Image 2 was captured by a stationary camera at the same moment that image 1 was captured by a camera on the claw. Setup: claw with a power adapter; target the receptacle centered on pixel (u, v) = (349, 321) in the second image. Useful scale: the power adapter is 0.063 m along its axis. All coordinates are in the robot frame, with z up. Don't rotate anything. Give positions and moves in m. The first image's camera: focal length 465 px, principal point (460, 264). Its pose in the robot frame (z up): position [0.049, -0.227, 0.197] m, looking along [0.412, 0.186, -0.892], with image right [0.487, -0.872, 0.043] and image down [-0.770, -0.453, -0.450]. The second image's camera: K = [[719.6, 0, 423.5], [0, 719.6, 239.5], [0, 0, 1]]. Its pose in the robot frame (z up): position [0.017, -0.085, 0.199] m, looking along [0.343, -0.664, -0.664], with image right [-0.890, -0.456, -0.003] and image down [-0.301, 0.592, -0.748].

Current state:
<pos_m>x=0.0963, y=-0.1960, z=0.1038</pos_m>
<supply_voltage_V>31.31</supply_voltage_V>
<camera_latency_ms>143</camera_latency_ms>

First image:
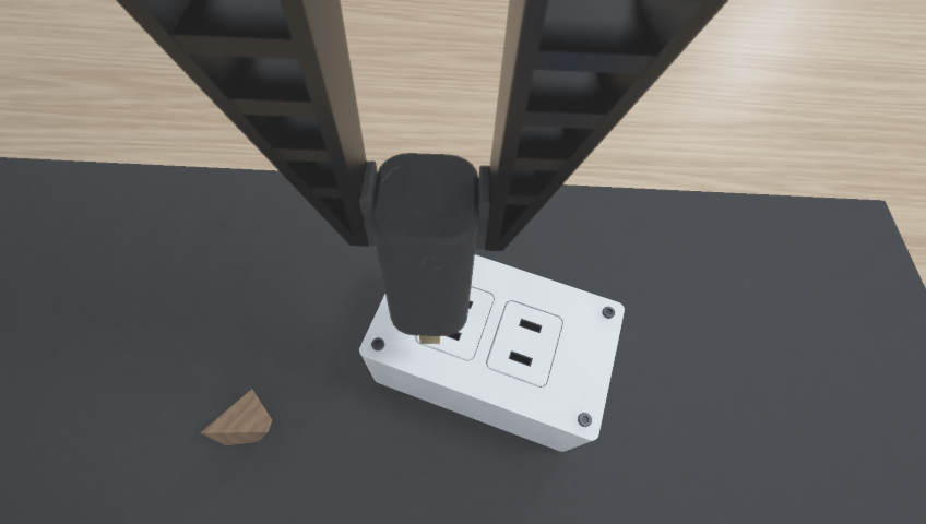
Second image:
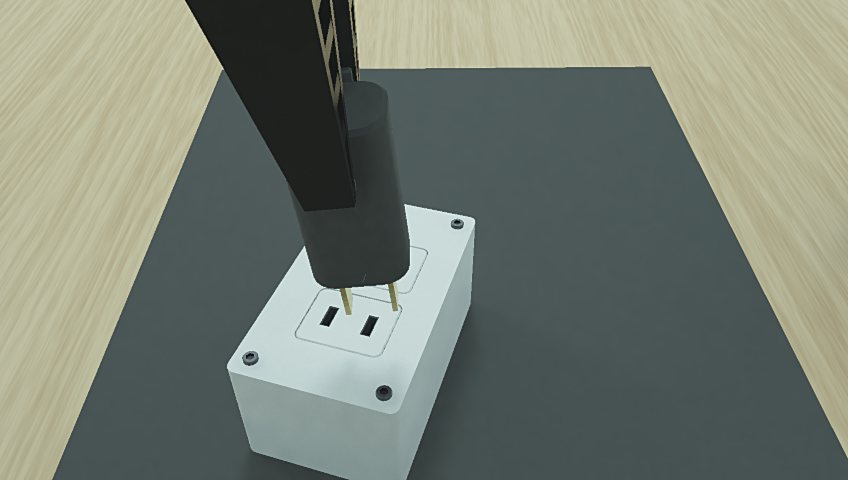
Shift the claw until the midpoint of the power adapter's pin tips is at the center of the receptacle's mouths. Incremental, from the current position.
x=0.0109, y=-0.0034, z=-0.0152
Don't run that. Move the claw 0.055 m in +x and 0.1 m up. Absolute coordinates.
x=0.1513, y=-0.1960, z=0.2038
